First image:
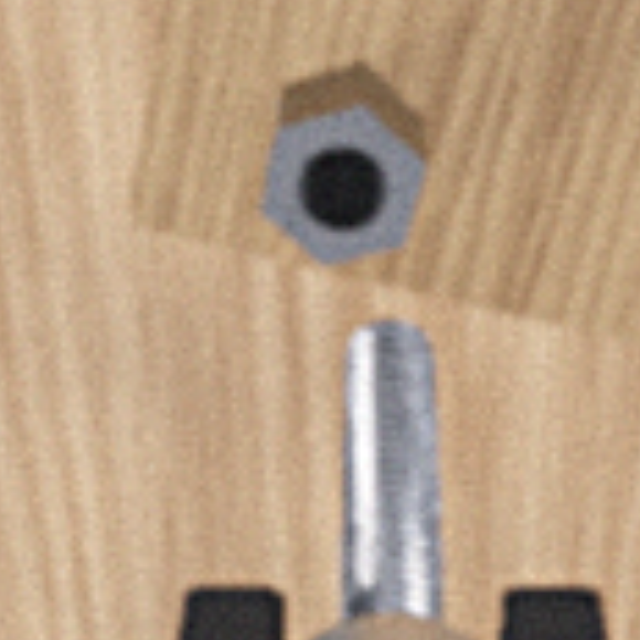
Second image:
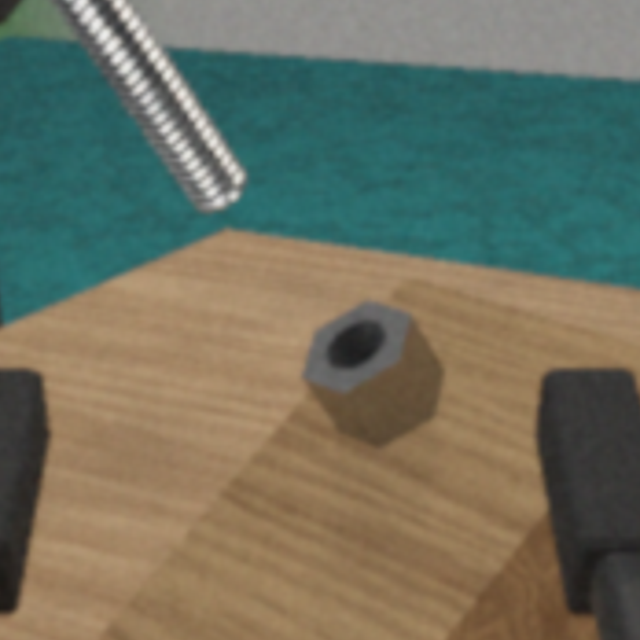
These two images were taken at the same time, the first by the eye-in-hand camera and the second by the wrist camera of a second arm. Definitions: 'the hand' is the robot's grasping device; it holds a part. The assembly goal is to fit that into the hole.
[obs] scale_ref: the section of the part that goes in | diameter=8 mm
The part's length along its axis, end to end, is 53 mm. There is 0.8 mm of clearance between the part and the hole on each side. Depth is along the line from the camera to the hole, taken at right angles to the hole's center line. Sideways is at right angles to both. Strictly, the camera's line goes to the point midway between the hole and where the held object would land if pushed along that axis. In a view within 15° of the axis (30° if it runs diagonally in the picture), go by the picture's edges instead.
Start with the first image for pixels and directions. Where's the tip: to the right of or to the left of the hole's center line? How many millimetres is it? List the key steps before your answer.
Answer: Tip at (390, 354), hole at (342, 189)
Gap along the axis ≈ 35.7 mm
Pushed straight in, it lands at (390, 188)
Its miss has a component of 47.9 px to the right
Scale that way ≈ 9.51 px/mm
Offset = 47.9 / 9.51 = 5.0 mm
Final answer: Right, 5.0 mm
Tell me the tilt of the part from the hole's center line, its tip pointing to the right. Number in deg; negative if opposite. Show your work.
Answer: Tip at (390, 354)
30 mm back along its center line: (391, 553)
If it were straight, that would be at (389, 548)
The difference has a component of 1.9 px to the right
At about 13.17 px/mm, that's 1.9 / 13.17 = 0.1 mm
Its rear end leans asin(0.1 / 30) = 0° that way
Final answer: 0
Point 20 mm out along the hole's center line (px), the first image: (338, 275)
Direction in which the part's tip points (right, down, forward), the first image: [0.00, -0.65, 0.76]
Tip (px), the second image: (221, 191)
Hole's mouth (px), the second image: (355, 345)
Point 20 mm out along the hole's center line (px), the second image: (293, 248)
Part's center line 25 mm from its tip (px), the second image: (116, 38)
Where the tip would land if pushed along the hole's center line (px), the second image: (341, 371)
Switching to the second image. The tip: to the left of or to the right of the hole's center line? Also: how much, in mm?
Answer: Left, 3.8 mm
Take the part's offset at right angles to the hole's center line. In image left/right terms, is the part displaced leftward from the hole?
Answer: Yes
